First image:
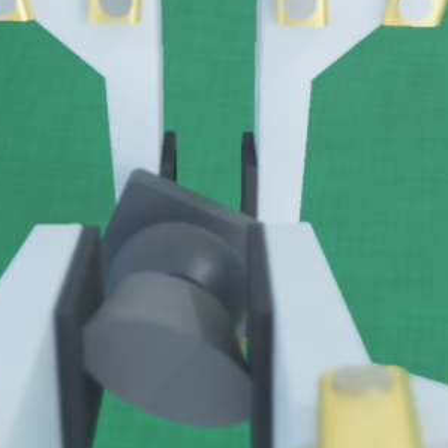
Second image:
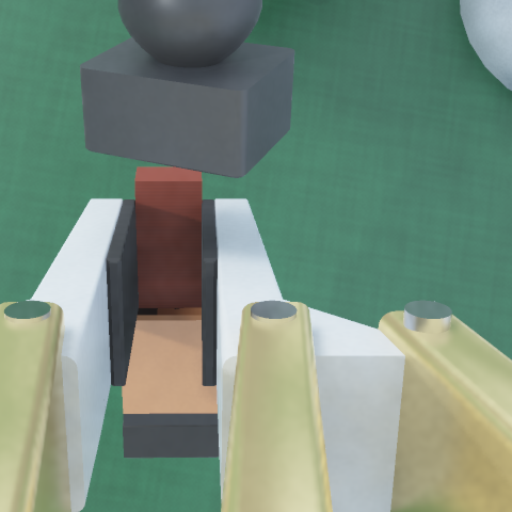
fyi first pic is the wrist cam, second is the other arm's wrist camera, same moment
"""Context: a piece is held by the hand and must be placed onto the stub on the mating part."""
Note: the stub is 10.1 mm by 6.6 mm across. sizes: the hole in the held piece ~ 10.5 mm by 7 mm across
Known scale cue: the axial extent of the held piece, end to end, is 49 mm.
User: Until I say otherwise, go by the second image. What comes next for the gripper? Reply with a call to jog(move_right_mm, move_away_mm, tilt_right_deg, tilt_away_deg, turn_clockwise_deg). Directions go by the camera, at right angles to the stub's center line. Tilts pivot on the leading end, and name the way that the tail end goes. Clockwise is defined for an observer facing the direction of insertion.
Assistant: jog(-3.1, 19.0, 0, 5, -25)

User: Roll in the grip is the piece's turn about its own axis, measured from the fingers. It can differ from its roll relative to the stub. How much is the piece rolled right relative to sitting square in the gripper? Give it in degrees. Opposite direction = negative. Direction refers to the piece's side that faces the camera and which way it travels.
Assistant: -25
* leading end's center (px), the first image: (181, 258)
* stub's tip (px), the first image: (208, 356)
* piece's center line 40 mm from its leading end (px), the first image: (171, 346)
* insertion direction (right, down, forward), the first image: [-0.04, -0.37, 0.93]
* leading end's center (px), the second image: (190, 139)
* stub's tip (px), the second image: (168, 174)
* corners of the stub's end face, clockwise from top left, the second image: (137, 167), (201, 166), (201, 181), (134, 181)
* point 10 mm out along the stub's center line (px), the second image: (167, 109)
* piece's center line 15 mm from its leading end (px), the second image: (189, 21)
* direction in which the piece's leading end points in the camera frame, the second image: [0.00, 0.86, 0.51]
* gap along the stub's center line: 11.2 mm
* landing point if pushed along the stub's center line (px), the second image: (190, 220)
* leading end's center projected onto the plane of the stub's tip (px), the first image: (183, 233)

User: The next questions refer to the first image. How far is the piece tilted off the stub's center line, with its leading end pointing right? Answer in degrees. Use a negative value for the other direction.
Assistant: 0

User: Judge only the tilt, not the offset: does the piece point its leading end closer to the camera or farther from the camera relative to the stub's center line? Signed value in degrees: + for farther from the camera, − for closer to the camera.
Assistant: +5

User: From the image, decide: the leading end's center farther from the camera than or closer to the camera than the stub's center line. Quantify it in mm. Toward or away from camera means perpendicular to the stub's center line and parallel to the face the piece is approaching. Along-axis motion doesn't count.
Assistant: closer, 18.7 mm

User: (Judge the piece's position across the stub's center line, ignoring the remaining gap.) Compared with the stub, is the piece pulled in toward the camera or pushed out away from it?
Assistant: Pulled in
